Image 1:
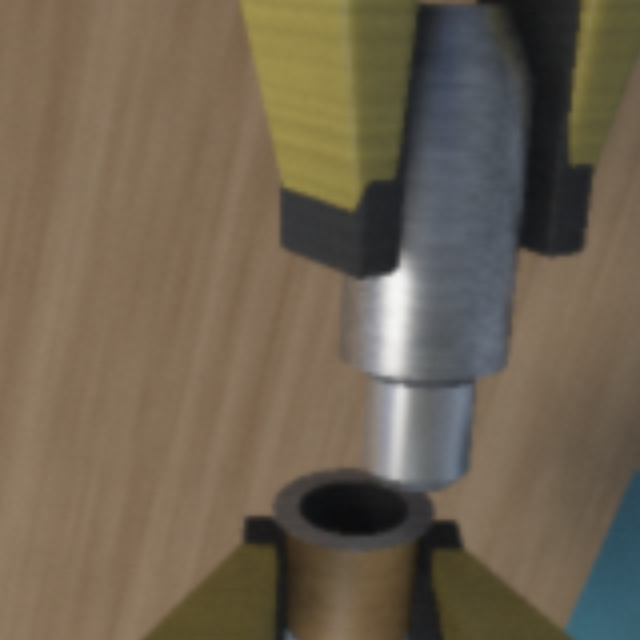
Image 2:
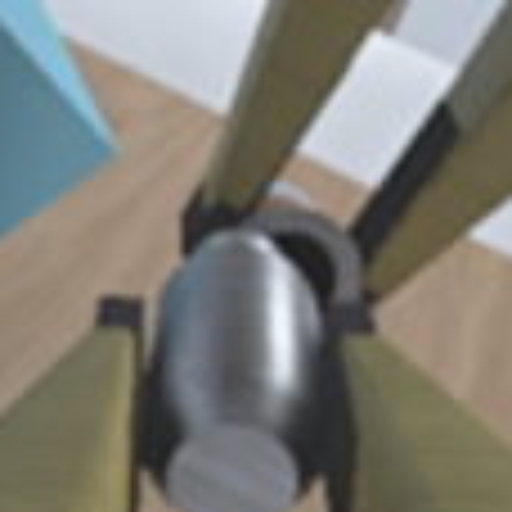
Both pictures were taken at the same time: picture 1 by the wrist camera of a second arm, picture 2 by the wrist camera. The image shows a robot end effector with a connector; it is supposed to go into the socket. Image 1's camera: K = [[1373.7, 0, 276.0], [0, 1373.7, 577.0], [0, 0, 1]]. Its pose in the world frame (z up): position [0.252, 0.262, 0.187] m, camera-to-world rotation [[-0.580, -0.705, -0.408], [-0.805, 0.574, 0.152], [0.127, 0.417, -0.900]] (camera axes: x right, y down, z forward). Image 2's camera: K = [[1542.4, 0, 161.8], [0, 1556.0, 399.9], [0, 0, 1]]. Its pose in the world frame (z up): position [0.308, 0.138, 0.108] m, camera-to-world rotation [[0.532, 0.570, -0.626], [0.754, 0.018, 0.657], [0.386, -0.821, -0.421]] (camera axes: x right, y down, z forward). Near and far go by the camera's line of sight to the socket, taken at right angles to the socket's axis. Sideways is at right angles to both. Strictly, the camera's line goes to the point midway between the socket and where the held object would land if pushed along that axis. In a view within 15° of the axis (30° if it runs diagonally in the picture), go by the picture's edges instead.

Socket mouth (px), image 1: (353,508)
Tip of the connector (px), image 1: (414,480)
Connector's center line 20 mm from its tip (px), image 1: (426,302)
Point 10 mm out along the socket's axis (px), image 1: (357,428)
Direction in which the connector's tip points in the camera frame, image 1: [-0.03, 0.92, 0.39]
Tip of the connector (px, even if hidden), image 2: (235,272)
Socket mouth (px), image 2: (288,280)
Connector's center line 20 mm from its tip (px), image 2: (234,344)
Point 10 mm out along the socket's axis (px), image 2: (299,302)
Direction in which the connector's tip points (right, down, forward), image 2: [0.05, -0.46, 0.89]
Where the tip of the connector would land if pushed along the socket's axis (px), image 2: (233,266)
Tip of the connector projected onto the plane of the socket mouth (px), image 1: (412,500)
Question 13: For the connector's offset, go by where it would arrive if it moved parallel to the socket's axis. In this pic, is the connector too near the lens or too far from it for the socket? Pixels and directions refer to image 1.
Too far
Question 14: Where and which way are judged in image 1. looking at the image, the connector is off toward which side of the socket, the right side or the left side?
the right side
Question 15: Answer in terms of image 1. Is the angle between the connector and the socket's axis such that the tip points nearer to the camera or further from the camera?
Nearer
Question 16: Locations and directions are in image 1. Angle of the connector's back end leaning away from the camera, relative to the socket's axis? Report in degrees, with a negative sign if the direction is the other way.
10
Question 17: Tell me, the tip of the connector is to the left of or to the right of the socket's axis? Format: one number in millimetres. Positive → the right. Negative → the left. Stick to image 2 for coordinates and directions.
-5
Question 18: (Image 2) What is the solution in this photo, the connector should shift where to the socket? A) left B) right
B
